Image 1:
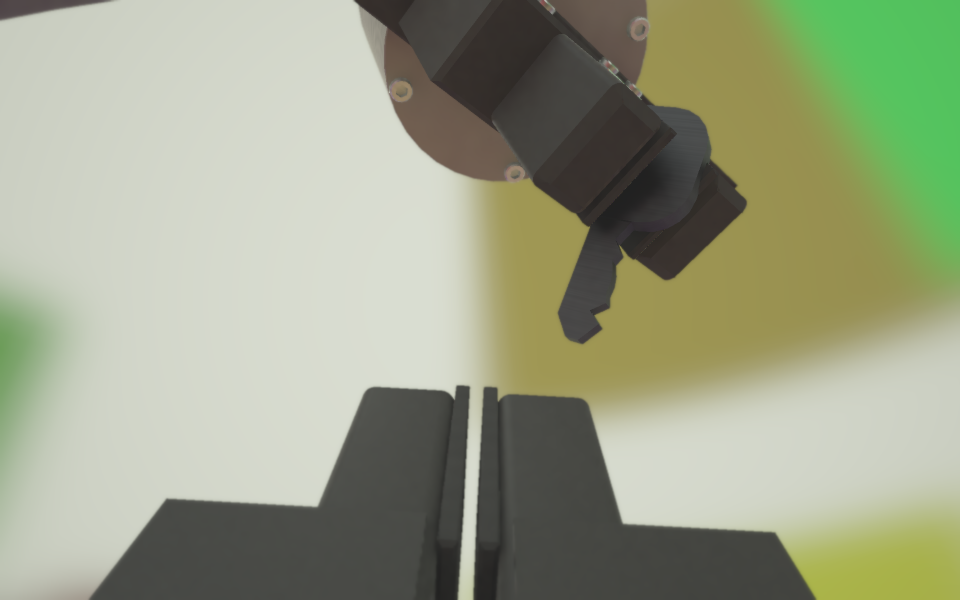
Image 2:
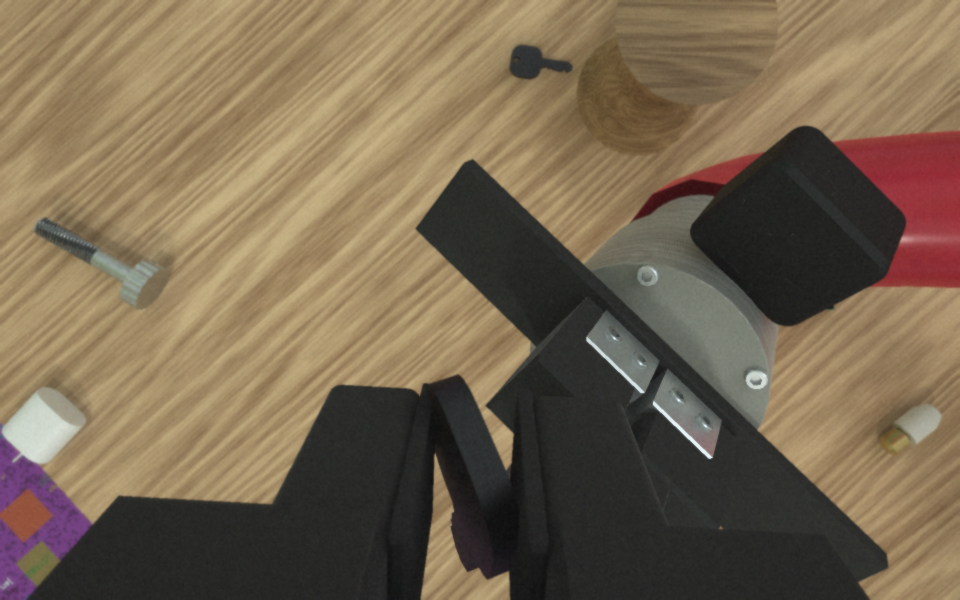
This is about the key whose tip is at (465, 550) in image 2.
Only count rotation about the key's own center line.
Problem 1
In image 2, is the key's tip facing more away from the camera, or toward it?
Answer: Away
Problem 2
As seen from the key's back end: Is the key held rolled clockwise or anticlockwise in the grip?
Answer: Anticlockwise
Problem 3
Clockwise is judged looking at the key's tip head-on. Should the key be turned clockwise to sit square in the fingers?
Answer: No
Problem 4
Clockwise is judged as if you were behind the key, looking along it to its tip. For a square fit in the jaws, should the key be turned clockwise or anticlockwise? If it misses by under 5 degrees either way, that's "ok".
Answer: Clockwise
